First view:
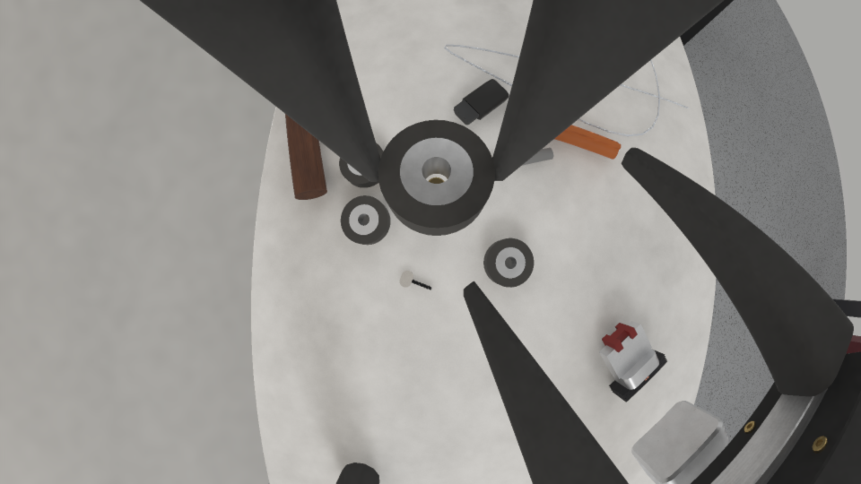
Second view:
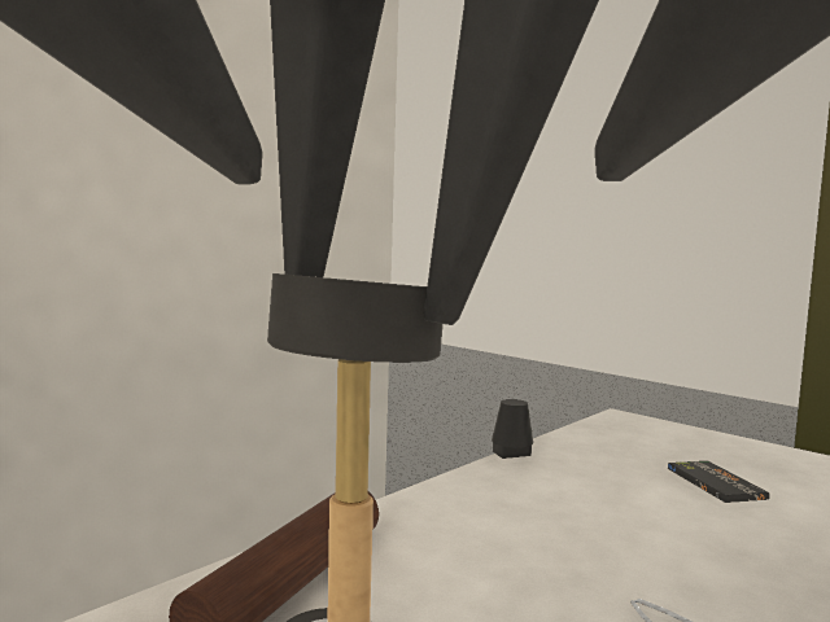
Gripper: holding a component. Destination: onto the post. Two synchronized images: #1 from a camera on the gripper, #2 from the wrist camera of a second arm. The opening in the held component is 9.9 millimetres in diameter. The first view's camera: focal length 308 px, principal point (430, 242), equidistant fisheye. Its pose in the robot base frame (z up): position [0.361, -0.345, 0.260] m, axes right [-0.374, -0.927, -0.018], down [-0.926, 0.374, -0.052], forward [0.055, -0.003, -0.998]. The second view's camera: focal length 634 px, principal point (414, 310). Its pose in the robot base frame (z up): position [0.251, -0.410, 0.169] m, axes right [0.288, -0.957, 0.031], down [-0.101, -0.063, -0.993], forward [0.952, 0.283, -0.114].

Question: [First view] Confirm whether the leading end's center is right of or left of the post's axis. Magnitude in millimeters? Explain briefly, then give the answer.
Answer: Leading end at (436, 185), post at (436, 186)
Gap along the axis ≈ 1.9 mm
Pushed straight on, it lands at (436, 186)
Its miss has a component of 0.4 px right
Scale that way ≈ 2.53 px/mm
Offset = 0.4 / 2.53 = 0.2 mm
So: 0.2 mm right

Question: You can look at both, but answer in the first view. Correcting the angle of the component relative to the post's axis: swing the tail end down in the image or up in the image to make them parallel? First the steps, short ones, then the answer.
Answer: Leading end at (436, 185)
10 mm back along its center line: (436, 176)
If it were straight, that would be at (436, 179)
The difference has a component of 2.5 px up in the image
At about 2.68 px/mm, that's 2.5 / 2.68 = 0.9 mm
Its tail end leans asin(0.9 / 10) = 5° that way, so its leading end points down in the image
So: Down
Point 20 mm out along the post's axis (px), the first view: (436, 172)
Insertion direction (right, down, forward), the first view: [0.02, 0.05, 1.00]
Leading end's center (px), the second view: (354, 350)
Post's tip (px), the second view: (354, 358)
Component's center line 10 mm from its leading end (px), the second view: (358, 307)
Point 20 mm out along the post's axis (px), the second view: (356, 272)
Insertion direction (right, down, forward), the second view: [-0.03, 0.99, 0.11]
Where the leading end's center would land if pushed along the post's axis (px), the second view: (354, 358)

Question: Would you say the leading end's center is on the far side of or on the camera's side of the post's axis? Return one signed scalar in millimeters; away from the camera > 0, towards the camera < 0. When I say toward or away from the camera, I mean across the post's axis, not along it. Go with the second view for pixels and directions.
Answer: -0.2

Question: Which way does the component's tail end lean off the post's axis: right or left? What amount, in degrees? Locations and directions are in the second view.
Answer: 4 degrees right

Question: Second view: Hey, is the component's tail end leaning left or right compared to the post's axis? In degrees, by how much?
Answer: 4 degrees right
